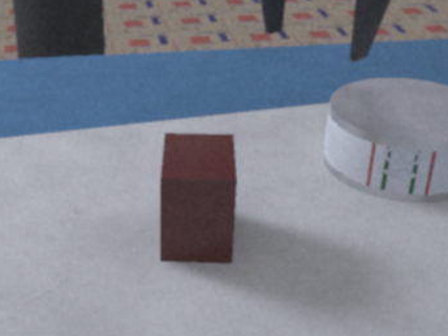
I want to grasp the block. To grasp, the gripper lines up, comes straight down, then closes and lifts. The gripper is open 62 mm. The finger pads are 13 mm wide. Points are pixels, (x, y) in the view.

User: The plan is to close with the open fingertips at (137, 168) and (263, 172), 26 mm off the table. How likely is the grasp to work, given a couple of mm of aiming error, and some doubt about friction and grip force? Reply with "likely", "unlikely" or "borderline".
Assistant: likely
